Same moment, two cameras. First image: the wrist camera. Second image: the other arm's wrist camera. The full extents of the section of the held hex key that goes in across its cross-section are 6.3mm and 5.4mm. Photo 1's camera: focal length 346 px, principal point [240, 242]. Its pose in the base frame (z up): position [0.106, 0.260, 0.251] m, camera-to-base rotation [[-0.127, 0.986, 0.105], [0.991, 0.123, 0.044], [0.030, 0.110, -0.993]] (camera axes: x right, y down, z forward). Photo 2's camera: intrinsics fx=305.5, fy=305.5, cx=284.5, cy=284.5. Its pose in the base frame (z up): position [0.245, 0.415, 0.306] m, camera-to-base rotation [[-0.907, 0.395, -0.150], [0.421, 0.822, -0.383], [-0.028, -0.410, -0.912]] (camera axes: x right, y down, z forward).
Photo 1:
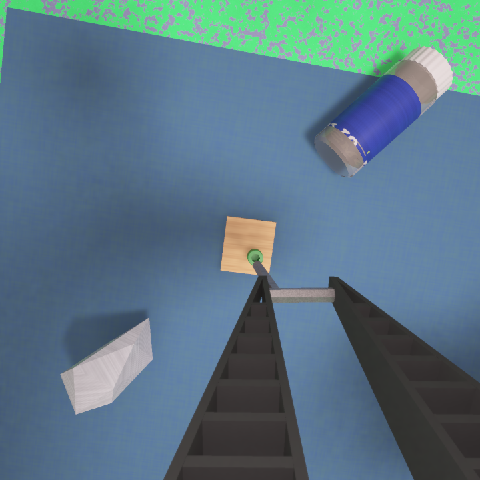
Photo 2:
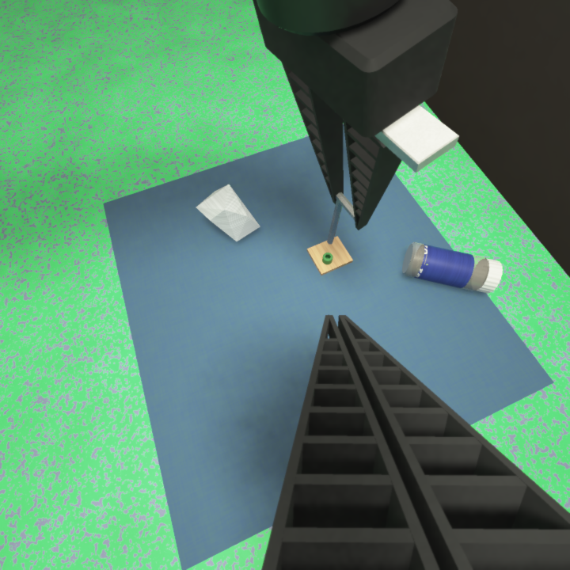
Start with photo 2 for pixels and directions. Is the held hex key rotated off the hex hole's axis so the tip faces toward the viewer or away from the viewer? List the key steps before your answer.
If it were straight, the held hex key would be seen about 33° from end-on
It's seen about 31° from end-on
Its tail end leans 33 - 31 = 2° toward the viewer, so its tip points away from the viewer
Answer: away
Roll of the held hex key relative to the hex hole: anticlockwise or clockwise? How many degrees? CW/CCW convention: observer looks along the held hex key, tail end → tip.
anticlockwise, 7°
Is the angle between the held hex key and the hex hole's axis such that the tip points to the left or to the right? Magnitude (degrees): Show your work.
Tip at [329, 242]
50 mm back along its center line: [337, 212]
If it were straight, that would be at [336, 210]
The difference has a component of 1.4 px to the right
At about 1.17 px/mm, that's 1.4 / 1.17 = 1.2 mm
Its tail end leans asin(1.2 / 50) = 1° that way, so its tip points to the left
Answer: left, 1°
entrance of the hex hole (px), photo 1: [255, 258]
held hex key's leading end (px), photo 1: [257, 265]
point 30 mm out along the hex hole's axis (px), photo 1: [259, 265]
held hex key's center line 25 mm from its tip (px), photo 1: [262, 273]
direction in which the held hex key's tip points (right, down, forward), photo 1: [-0.07, -0.11, 0.99]
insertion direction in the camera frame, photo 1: [-0.03, -0.11, 0.99]
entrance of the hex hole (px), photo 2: [327, 256]
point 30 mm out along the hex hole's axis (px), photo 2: [330, 241]
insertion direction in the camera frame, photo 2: [0.03, 0.41, 0.91]
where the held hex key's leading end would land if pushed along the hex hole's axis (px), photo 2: [327, 256]
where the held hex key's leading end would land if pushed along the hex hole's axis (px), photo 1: [253, 258]
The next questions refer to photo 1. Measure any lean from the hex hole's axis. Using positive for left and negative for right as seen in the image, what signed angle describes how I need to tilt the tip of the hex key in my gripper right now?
-2°
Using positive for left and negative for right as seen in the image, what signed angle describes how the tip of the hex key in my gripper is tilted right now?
2°
